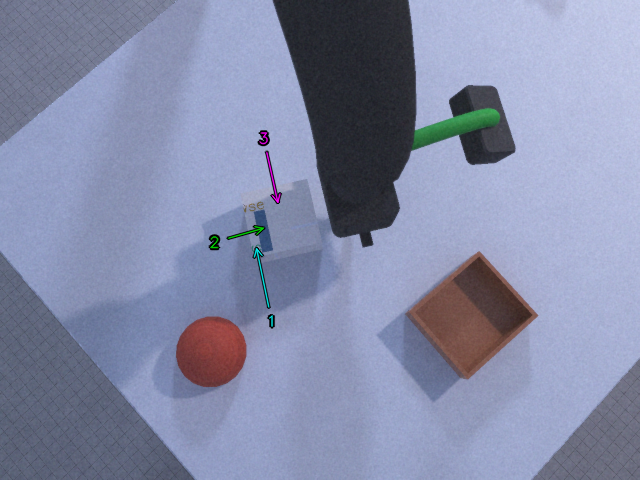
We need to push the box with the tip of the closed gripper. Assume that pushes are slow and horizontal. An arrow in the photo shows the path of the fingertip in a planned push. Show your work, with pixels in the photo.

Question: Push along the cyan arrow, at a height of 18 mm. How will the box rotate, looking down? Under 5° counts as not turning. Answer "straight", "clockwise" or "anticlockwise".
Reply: Center of mass: (282, 221)
Path: (268, 307) to (256, 248)
Looking along the push, its line passes 31 mm left of the center of mass.
Pushing on the left turns it clockwise.
Answer: clockwise
